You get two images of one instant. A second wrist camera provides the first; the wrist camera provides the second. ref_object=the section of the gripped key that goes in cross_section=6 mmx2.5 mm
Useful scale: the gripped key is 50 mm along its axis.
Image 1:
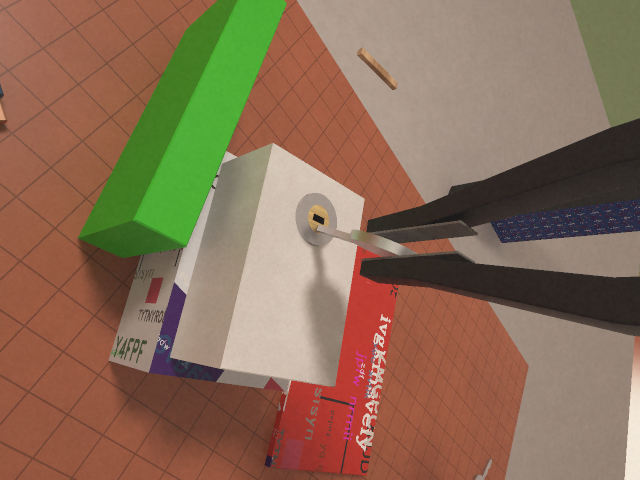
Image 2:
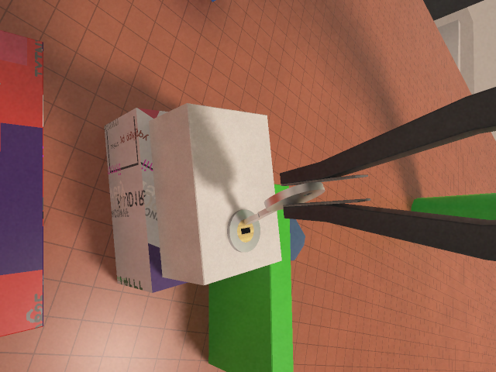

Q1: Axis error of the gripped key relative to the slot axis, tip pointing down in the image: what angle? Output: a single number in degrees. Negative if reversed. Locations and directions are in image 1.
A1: -17
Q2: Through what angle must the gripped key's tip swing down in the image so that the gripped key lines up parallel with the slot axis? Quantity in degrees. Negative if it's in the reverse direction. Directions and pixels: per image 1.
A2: 17
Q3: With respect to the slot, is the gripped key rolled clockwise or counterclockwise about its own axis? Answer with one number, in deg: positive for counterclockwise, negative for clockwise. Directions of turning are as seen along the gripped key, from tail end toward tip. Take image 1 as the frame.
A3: 0
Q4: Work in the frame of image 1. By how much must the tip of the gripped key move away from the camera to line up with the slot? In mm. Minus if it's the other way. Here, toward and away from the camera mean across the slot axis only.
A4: 2.0
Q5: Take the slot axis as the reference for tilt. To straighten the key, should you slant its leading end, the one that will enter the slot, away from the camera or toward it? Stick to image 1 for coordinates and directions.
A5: toward
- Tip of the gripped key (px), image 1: [317, 228]
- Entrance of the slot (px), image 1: [318, 219]
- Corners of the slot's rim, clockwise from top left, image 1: [313, 213], [324, 218], [323, 225], [312, 219]
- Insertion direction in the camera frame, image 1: [-0.70, 0.09, 0.71]
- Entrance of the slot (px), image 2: [245, 230]
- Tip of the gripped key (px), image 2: [245, 222]
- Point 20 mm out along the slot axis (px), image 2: [274, 230]
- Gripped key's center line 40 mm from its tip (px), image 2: [299, 194]
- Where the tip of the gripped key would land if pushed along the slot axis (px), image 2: [244, 222]
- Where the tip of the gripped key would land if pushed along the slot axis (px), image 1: [316, 228]
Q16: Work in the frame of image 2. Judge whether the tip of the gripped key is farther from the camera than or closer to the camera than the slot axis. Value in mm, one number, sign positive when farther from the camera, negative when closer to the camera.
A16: -0.5
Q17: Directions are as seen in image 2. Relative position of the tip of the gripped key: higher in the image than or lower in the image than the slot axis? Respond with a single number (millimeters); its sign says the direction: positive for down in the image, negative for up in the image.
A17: -4.2
